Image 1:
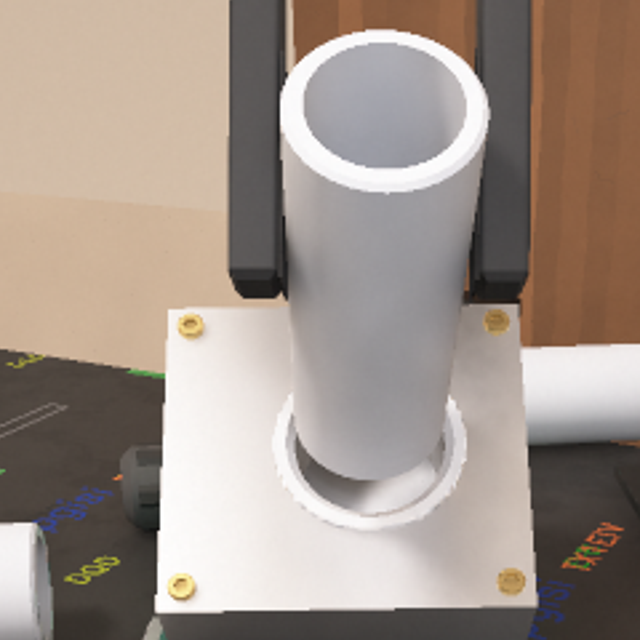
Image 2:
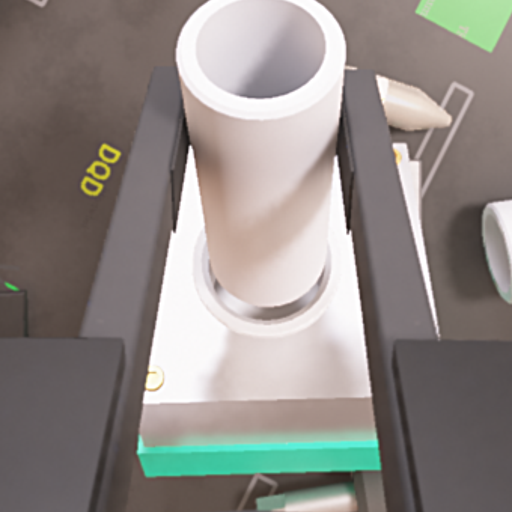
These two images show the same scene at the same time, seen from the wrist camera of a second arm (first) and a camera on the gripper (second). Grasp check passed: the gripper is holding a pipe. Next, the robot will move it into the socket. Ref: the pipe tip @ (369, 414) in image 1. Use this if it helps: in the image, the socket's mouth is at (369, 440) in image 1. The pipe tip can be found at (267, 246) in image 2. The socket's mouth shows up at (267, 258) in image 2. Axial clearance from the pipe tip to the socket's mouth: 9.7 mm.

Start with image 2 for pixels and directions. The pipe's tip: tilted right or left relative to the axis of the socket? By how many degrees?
right, 2 degrees

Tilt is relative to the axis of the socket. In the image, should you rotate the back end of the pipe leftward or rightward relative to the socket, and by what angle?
Rightward, 2°

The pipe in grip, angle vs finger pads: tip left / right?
right

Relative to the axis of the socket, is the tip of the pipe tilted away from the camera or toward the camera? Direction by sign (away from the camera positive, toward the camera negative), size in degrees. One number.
2
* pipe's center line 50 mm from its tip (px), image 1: (376, 269)
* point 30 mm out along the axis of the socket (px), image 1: (369, 370)
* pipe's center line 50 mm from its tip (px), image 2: (264, 153)
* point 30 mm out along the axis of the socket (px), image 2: (268, 205)
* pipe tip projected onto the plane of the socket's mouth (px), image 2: (267, 262)
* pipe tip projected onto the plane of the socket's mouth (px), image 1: (369, 435)

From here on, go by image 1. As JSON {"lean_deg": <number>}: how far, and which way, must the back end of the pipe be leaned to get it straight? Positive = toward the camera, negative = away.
{"lean_deg": 2}
